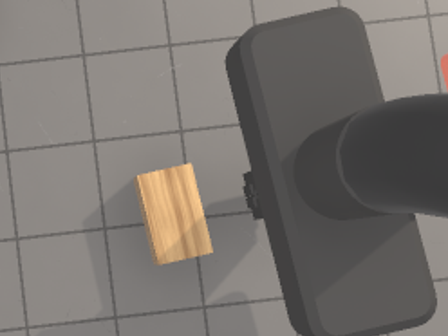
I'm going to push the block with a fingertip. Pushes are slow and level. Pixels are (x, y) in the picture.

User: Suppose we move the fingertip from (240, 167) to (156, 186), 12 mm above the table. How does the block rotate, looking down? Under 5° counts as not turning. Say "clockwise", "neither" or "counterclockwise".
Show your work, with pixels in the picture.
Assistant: In the picture, it goes mostly left.
The center of mass is at (172, 214).
The push's line passes above the center of mass.
Pushing left, above the center of mass, turns it counterclockwise.
Answer: counterclockwise
